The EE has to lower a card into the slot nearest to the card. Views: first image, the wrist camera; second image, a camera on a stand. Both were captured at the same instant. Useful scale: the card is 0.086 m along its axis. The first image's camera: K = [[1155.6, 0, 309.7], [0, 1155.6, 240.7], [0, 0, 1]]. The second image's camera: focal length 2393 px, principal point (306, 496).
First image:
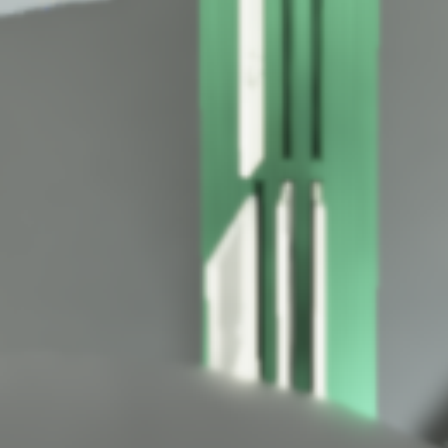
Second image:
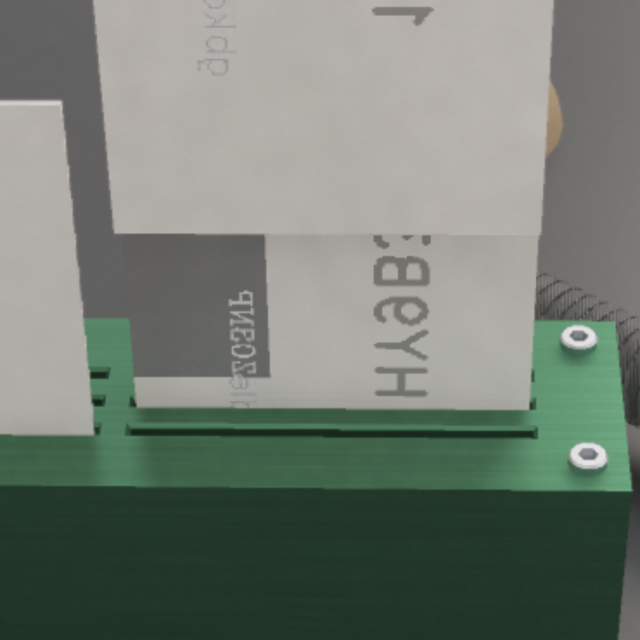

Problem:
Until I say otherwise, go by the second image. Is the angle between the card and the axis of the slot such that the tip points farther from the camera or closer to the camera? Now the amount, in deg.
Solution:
0°
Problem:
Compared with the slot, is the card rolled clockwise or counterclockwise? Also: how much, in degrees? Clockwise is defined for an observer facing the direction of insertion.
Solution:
0°
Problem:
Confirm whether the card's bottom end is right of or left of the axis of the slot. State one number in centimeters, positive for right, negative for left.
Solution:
0.0
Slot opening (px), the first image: (259, 311)
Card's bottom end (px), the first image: (253, 342)
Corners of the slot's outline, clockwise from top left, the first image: (254, 184), (262, 184), (263, 434), (255, 434)
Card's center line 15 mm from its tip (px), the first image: (249, 361)
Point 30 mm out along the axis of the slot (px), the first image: (252, 340)
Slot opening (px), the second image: (330, 430)
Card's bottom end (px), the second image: (326, 233)
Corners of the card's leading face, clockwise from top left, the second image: (125, 230), (529, 232), (529, 236), (125, 234)
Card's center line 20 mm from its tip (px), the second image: (324, 97)
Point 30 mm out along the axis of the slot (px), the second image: (327, 249)
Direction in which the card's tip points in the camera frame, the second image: [0.02, 0.75, 0.66]
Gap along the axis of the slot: 3.2 cm
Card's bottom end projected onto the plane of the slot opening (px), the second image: (330, 429)
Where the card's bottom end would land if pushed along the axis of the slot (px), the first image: (260, 310)
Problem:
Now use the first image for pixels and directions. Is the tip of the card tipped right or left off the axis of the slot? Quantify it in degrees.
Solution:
0°
